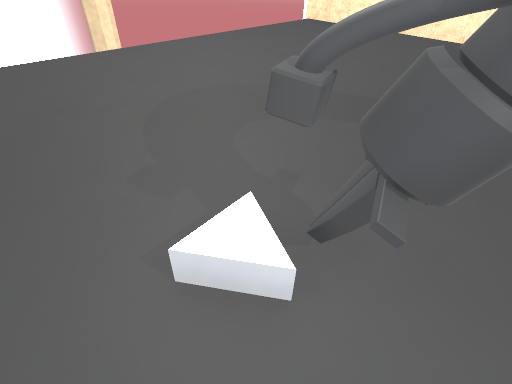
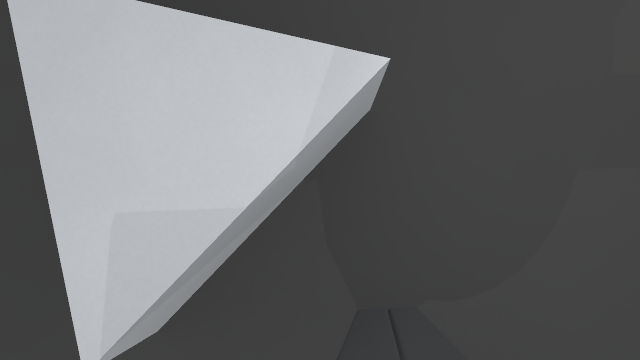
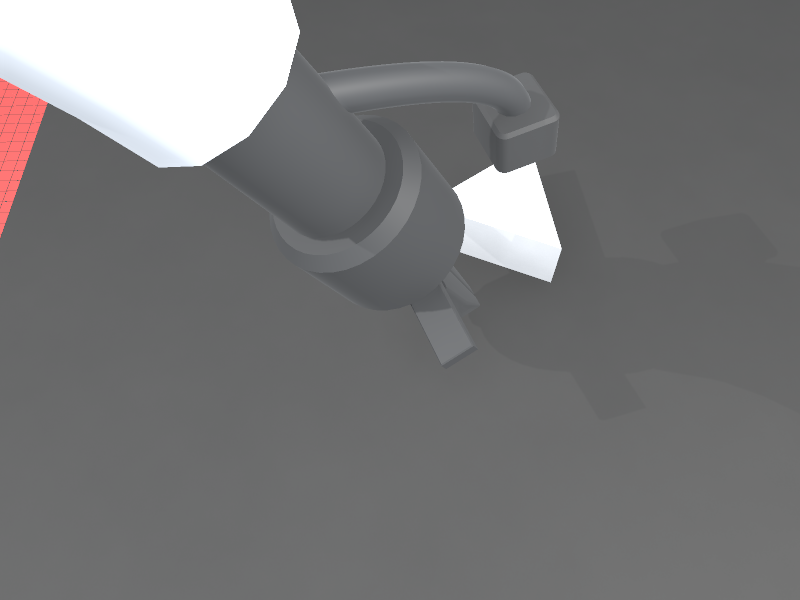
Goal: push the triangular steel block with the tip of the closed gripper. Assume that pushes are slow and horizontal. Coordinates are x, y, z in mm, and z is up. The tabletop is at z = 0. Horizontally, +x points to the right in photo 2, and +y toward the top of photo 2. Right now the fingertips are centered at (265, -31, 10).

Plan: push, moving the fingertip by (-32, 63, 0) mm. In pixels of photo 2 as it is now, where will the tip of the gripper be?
(246, 56)

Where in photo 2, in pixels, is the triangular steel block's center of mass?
(187, 143)

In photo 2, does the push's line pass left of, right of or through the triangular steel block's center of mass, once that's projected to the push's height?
Right of it

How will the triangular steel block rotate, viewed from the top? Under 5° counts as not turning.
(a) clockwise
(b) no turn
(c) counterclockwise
c

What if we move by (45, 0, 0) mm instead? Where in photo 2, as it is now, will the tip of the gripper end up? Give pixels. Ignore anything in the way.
(590, 330)

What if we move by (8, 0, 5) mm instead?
(428, 336)
